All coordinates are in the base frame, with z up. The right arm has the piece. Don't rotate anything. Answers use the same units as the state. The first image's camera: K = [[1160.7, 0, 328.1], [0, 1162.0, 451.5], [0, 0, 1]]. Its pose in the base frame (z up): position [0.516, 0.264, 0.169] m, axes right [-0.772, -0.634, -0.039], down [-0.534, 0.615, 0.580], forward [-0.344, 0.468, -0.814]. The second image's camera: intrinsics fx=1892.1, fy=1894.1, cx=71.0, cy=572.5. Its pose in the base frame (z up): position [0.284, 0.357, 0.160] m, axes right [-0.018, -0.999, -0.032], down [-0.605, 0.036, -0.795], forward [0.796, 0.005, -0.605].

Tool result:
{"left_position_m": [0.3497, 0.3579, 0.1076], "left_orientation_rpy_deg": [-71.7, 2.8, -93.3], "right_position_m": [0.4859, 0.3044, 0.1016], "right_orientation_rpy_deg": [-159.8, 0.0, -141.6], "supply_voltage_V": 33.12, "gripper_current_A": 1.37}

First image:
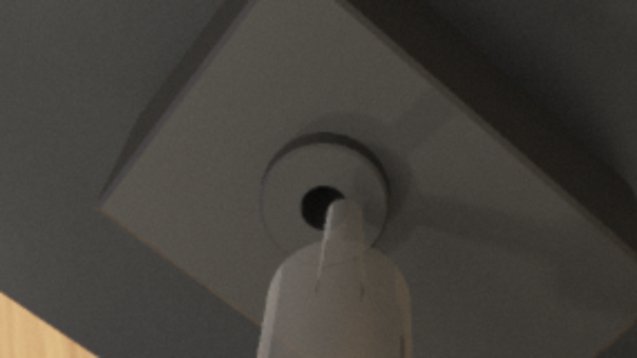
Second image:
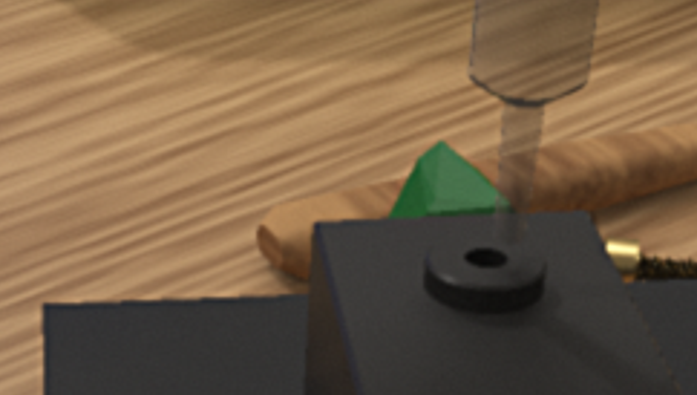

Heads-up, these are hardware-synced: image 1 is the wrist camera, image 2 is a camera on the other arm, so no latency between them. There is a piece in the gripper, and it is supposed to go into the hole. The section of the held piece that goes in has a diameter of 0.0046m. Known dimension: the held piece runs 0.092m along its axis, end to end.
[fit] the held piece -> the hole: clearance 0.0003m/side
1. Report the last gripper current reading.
1.37 A
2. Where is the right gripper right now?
[0.4859, 0.3044, 0.1016]
